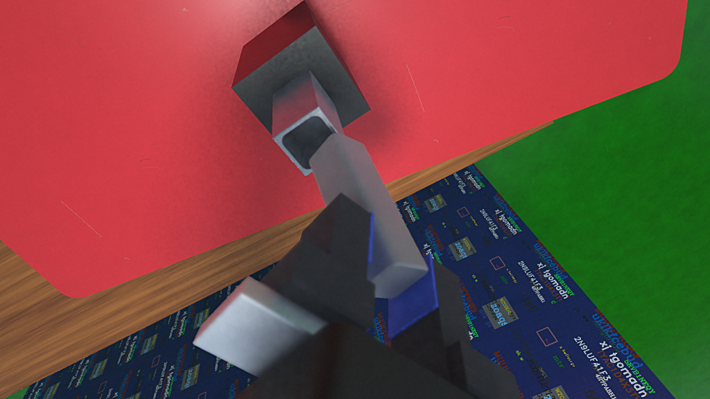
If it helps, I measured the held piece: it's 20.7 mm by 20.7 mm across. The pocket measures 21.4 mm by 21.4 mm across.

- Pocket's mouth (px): [311, 143]
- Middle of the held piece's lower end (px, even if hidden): [336, 153]
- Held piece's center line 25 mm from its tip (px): [354, 193]
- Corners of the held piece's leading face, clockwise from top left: [333, 131], [364, 145], [339, 172], [308, 161]
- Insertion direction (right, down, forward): [-0.15, -0.54, 0.83]
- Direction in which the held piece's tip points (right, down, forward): [-0.32, -0.73, 0.60]
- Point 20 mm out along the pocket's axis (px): [315, 164]
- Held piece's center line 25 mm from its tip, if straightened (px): [344, 181]
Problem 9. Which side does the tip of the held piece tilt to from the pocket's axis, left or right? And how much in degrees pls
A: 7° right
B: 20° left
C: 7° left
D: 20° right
C
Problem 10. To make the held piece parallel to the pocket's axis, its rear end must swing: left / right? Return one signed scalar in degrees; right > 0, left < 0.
-7
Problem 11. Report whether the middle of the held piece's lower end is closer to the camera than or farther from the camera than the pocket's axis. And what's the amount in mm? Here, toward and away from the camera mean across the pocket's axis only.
4.8 mm farther
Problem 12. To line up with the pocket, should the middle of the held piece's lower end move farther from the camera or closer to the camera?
Closer
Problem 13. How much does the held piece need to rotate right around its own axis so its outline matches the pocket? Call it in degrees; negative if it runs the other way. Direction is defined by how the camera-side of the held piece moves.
21
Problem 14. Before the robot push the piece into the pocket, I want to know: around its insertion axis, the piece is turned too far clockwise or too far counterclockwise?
Too far counterclockwise
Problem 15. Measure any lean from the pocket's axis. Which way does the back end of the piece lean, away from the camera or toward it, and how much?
Away from the camera, 18 degrees.
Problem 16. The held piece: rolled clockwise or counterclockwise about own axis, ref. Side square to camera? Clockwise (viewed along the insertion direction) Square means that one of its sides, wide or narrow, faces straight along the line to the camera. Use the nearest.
Counterclockwise
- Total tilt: 20°
